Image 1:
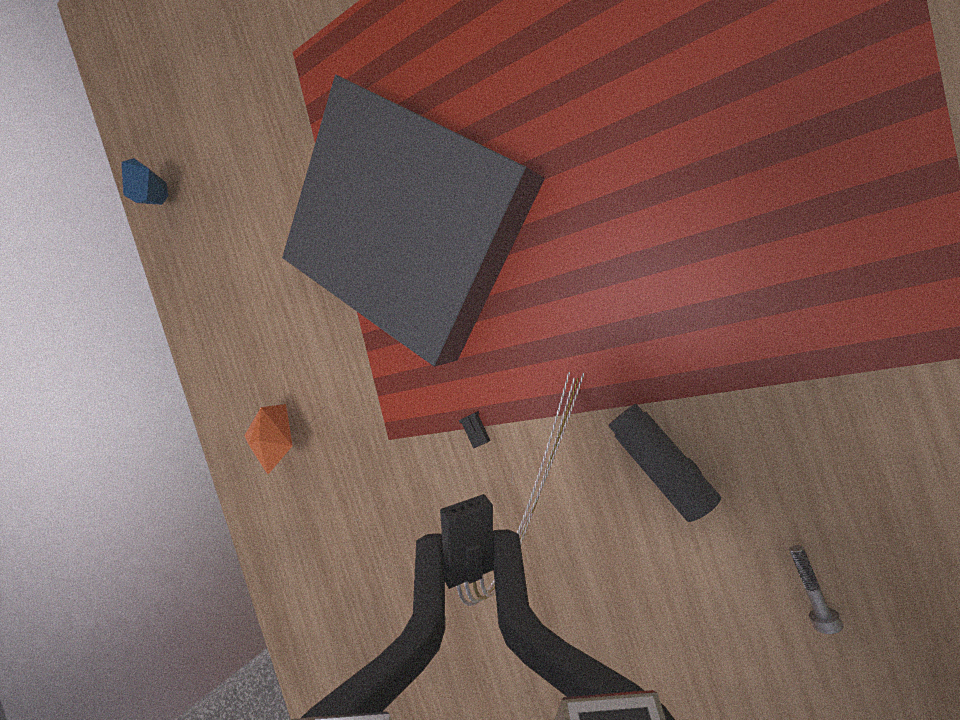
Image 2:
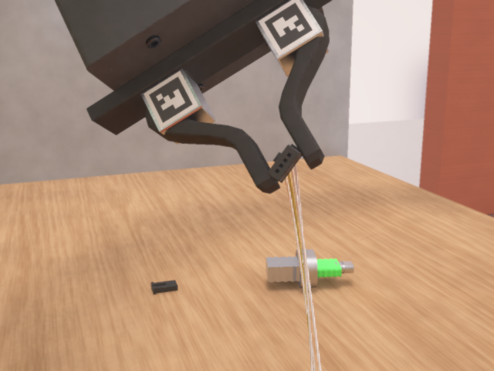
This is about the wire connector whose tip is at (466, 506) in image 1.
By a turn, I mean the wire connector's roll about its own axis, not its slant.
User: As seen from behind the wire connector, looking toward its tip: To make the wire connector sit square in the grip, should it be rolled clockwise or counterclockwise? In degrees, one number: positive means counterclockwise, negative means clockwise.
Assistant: 23
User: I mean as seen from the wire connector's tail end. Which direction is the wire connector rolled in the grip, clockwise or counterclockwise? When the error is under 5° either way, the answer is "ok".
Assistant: Clockwise
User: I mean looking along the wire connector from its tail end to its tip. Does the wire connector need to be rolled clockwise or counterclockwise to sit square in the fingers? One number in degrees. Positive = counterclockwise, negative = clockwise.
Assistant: 23
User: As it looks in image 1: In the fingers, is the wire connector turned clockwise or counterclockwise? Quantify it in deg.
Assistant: 23° counterclockwise
